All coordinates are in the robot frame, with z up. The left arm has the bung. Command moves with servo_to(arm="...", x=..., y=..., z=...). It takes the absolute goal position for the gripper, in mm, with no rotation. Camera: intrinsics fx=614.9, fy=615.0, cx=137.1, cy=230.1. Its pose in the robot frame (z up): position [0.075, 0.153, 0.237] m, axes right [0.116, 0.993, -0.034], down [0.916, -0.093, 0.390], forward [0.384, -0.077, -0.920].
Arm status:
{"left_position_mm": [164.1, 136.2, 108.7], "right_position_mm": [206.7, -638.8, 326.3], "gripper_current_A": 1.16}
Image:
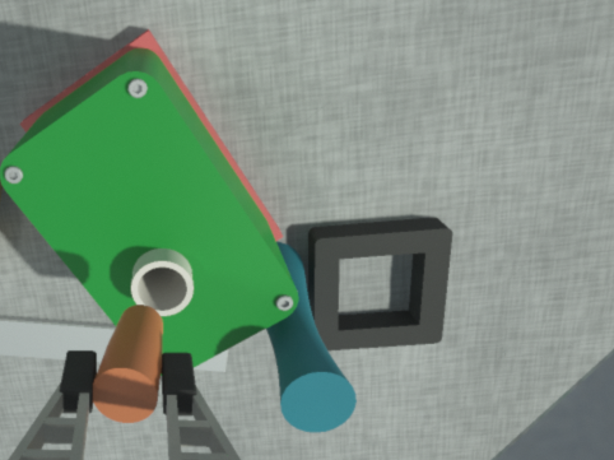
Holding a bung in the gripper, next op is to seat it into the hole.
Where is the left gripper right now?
[164.1, 136.2, 108.7]

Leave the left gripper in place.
servo_to(arm="left", x=164.1, y=136.2, z=108.7)

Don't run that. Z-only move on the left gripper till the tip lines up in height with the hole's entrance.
servo_to(arm="left", x=164.1, y=136.2, z=90.7)
